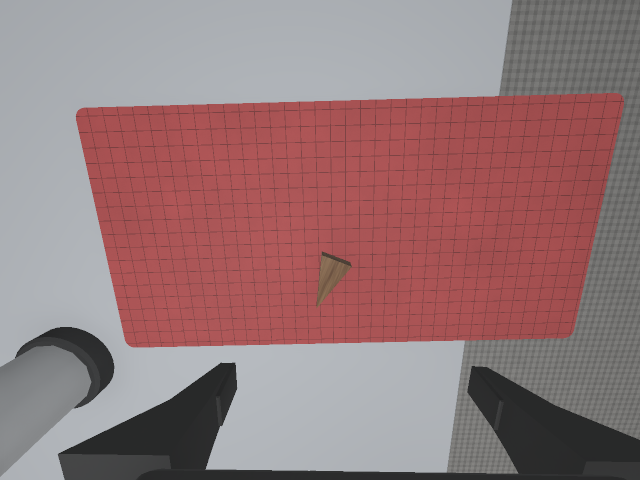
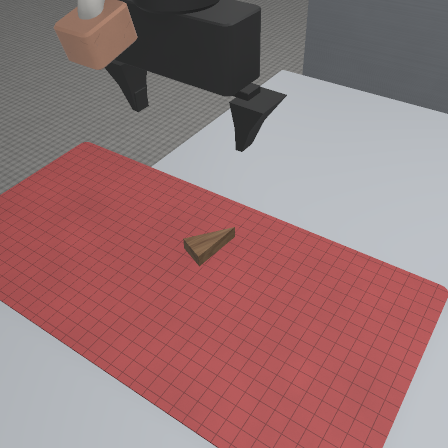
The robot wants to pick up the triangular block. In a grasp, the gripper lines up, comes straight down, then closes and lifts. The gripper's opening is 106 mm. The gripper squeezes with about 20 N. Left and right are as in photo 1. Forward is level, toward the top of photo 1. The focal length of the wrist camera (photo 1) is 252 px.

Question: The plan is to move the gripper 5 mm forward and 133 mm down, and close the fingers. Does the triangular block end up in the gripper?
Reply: No

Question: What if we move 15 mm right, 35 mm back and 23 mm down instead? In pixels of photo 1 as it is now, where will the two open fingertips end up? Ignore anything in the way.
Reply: (280, 397) and (464, 399)

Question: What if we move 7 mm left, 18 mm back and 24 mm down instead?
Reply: (240, 370) and (427, 373)

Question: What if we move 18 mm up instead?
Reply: (221, 410) and (495, 414)

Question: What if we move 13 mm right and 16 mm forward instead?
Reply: (264, 344) and (503, 348)
